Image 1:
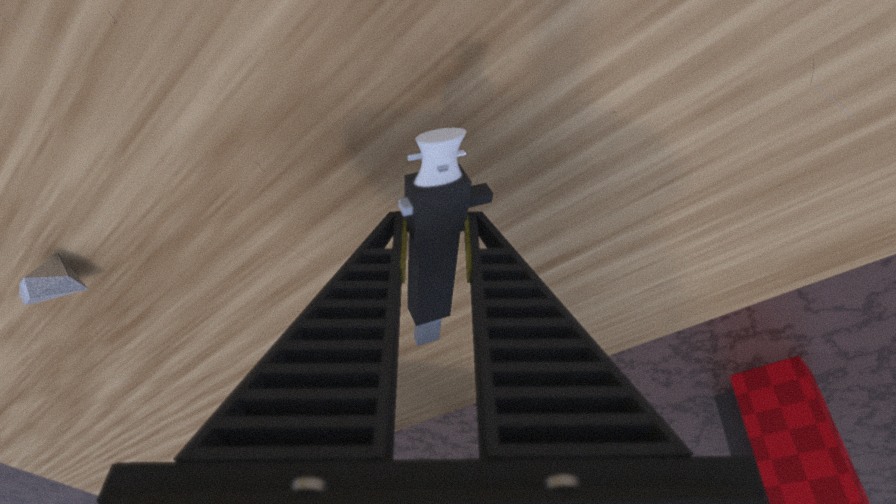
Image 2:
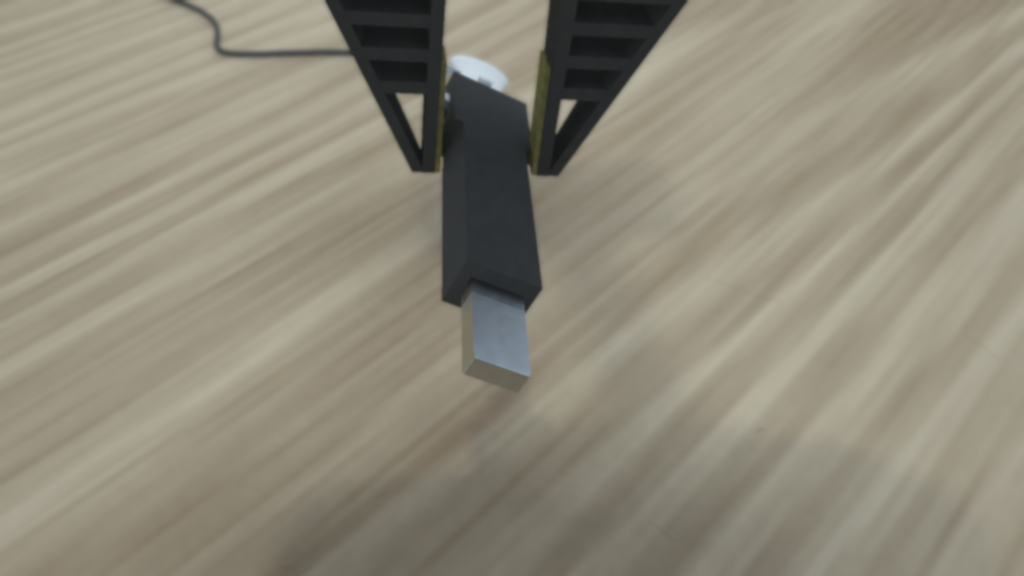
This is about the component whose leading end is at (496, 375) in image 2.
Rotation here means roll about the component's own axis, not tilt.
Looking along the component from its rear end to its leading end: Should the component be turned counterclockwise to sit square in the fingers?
no

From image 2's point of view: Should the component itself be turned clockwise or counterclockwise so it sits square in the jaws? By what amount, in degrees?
counterclockwise, 22°
